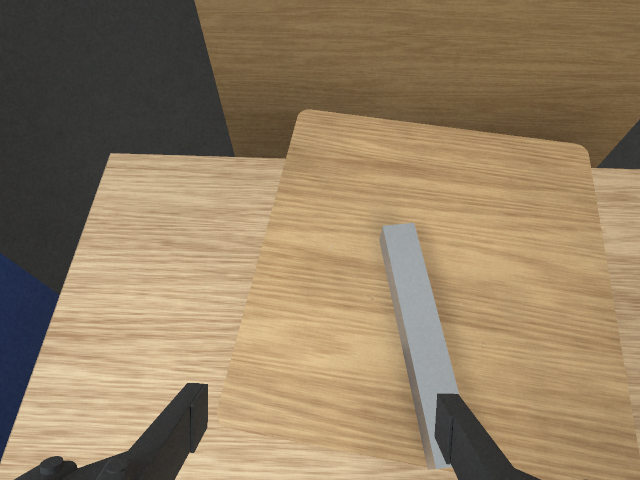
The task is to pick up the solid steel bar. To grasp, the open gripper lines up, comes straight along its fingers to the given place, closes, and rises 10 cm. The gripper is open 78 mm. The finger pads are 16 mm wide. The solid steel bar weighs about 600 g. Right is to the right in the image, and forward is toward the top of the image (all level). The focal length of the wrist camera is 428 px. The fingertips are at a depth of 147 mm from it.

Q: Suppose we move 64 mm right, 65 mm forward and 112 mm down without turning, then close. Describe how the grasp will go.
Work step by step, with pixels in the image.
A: Open fingertips: (359, 325) and (480, 329)
Their height above the table: 20 mm
Way in: clear.
The fingers overlap it by 6 mm from their tips.
Width at the pads: 24 mm
Once gripped, the pads press on it about 10° from head-on.
Weight: about 600 g
Center of mass: (420, 333)
The pads can hold that.
Answer: It's held firmly, and lifts cleanly.
